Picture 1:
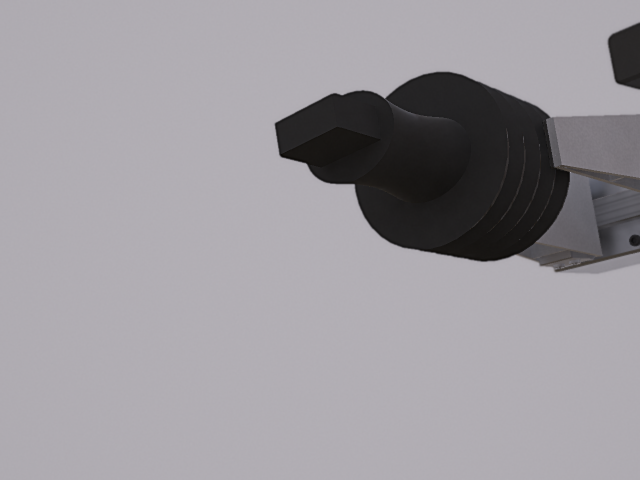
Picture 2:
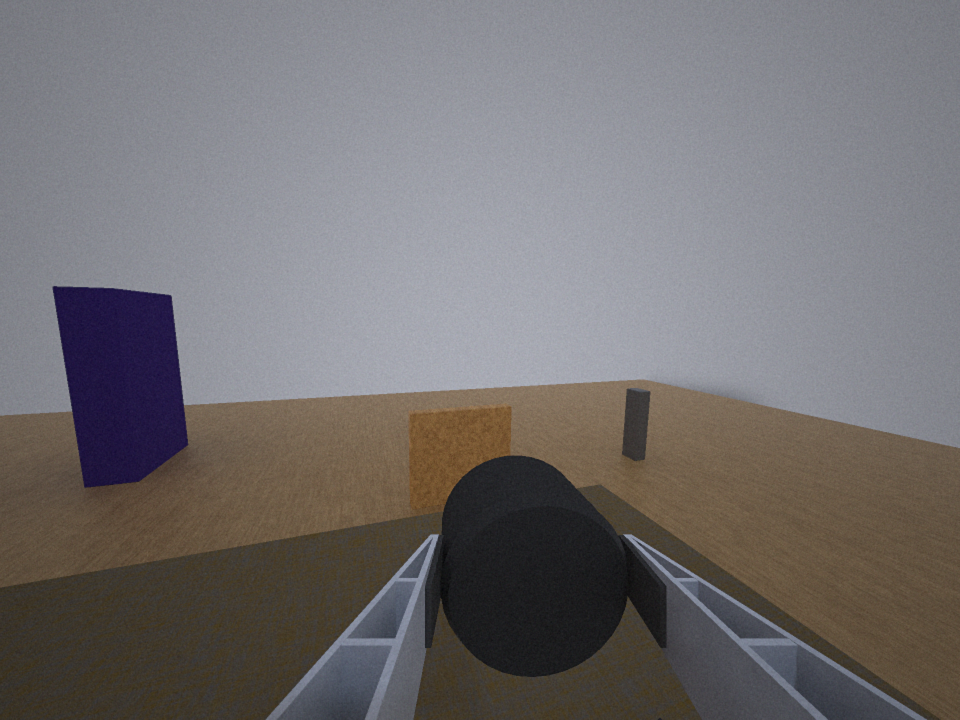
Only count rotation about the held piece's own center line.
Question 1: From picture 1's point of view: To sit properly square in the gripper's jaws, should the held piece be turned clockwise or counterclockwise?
clockwise

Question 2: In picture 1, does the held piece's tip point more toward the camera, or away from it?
toward

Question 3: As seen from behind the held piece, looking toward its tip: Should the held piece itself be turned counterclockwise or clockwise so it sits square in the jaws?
counterclockwise
